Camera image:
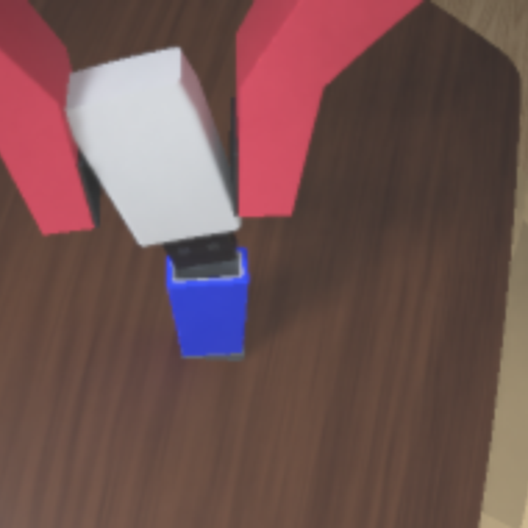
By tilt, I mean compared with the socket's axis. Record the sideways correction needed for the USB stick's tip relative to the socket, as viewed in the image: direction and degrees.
Left, 12°
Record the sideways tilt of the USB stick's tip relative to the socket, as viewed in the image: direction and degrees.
Right, 12°
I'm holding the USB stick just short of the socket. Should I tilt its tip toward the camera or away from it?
Away from the camera.
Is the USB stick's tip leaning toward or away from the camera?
It's leaning toward the camera.
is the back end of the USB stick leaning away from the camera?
yes
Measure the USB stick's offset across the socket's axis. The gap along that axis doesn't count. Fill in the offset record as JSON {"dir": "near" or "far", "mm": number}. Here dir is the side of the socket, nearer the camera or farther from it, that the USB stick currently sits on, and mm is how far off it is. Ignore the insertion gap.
{"dir": "far", "mm": 0.9}
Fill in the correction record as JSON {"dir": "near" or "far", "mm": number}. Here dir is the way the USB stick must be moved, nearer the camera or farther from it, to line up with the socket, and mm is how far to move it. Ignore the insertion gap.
{"dir": "near", "mm": 0.9}
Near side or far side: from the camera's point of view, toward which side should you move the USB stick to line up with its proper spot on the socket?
Near side
